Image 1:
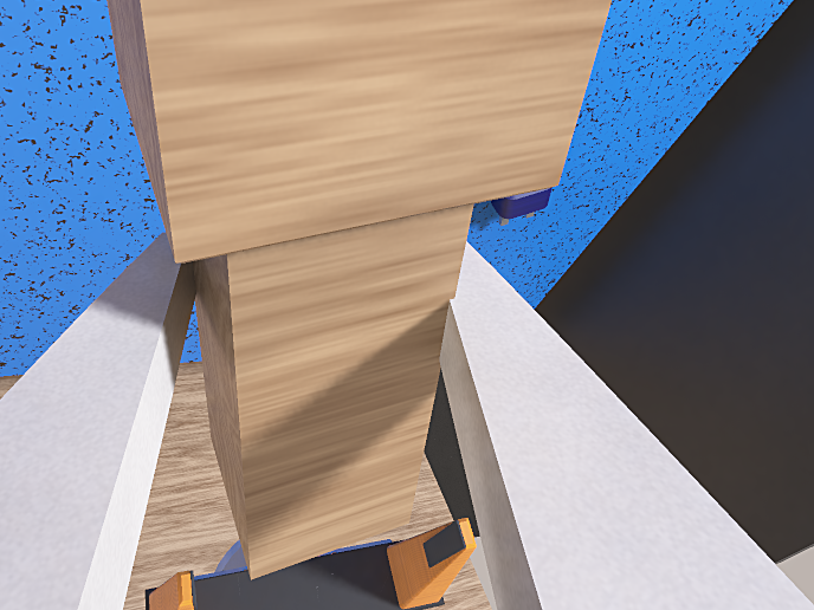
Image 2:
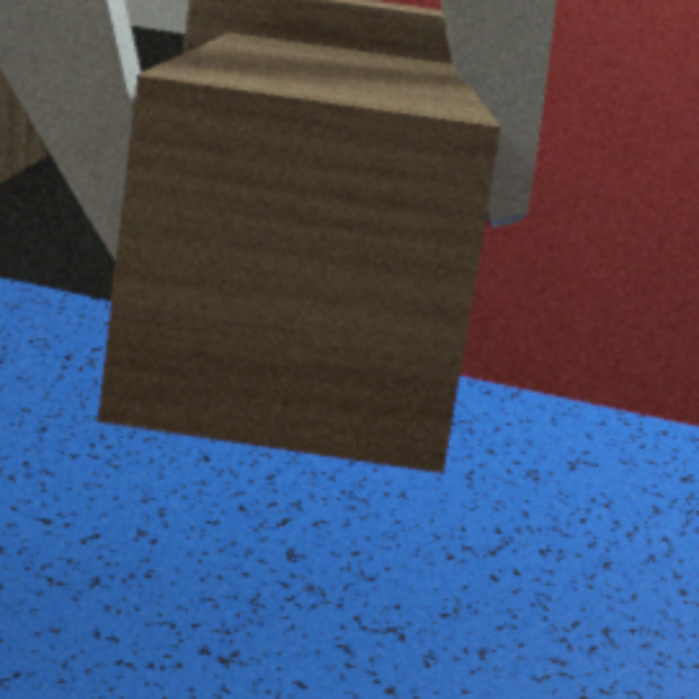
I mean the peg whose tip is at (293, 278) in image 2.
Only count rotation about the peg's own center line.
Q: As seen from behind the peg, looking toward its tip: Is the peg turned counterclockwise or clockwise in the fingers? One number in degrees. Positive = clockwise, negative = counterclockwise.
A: -20
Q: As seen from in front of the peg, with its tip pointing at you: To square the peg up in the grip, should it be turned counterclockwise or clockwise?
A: counterclockwise
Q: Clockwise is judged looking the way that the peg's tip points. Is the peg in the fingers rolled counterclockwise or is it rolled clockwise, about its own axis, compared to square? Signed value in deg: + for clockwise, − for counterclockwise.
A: -20
